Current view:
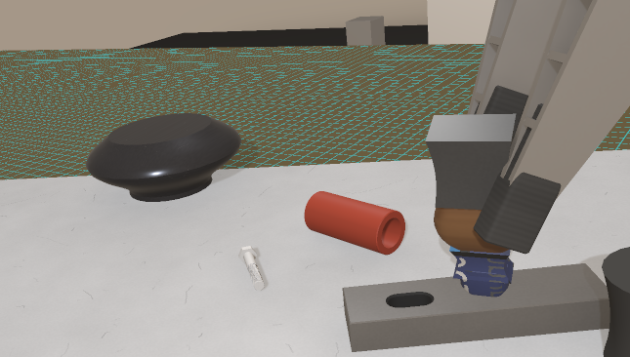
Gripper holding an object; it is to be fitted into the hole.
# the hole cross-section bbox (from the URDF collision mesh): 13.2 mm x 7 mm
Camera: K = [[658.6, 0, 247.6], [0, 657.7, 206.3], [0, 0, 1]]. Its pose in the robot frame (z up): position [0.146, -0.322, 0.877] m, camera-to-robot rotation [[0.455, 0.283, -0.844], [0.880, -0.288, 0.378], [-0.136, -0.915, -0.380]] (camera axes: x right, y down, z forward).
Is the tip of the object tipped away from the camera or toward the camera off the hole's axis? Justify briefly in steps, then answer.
If it were straight, the object would be seen about 60° from end-on
It's seen about 41° from end-on
Its back end leans 60 - 41 = 19° toward the camera, so its tip points away from the camera
Answer: away
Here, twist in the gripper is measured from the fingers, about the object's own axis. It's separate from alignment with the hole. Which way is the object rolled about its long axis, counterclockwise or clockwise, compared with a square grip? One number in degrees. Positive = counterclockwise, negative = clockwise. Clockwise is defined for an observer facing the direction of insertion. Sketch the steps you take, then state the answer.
Across its tip, its midline runs from [466, 286] to [504, 290]
Square in the fingers, that would run from [467, 293] to [502, 283]
So it's rolled about 30° clockwise
Answer: -30
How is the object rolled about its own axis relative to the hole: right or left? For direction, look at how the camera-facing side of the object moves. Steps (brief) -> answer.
Across its tip, its midline runs from [466, 286] to [504, 290]
Matched to the hole, that would run from [466, 292] to [503, 284]
So it's rolled about 24° left
Answer: left
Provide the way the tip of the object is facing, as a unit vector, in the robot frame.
[-0.19, 0.27, -0.94]
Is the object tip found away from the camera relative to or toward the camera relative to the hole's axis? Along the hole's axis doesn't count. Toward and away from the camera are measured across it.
toward
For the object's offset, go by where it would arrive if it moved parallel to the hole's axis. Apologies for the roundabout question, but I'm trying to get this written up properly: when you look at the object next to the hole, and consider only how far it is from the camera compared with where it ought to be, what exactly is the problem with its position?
It's too close to the camera
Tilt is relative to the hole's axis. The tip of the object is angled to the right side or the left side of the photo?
It is angled to the right side.
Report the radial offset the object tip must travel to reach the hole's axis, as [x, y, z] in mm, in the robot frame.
[-16.6, -13.7, 0.0]
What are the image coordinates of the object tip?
[484, 288]
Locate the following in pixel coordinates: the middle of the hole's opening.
[409, 299]
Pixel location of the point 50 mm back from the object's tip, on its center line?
[472, 151]
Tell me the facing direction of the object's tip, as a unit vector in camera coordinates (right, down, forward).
[0.28, 0.73, 0.62]
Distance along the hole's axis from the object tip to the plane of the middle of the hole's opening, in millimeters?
6.0 mm
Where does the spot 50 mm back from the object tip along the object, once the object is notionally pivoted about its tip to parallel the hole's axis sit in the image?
[484, 120]
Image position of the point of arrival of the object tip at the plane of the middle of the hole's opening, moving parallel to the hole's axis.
[484, 306]
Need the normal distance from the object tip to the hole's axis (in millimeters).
21.5 mm
